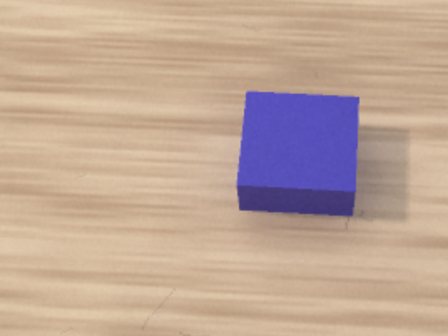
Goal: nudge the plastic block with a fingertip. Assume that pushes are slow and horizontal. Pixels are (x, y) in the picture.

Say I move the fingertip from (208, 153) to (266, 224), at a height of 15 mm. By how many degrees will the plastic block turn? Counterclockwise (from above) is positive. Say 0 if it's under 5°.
23
